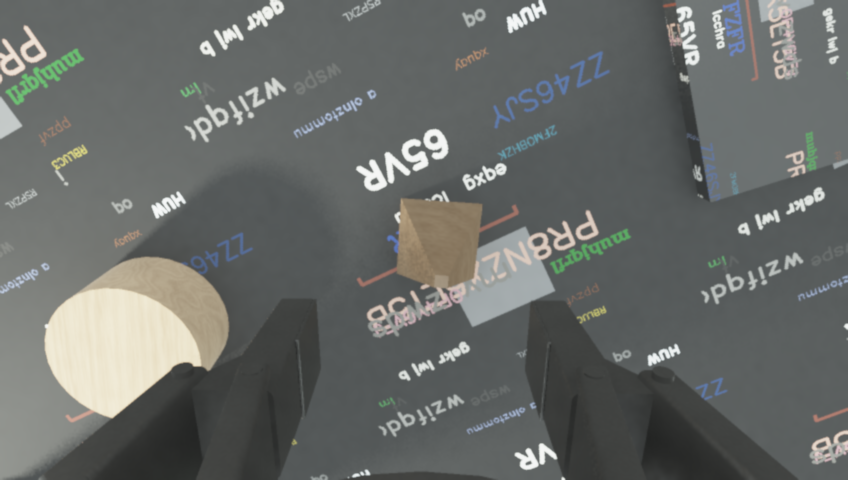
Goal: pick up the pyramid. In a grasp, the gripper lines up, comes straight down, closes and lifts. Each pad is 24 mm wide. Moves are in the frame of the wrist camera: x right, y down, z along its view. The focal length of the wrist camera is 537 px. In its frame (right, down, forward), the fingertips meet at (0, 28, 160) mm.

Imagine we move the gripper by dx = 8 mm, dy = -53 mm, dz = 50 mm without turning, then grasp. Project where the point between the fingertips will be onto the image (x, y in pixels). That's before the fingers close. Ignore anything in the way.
(444, 177)

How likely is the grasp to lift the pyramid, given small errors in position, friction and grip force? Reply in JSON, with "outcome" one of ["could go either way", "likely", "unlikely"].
{"outcome": "unlikely"}
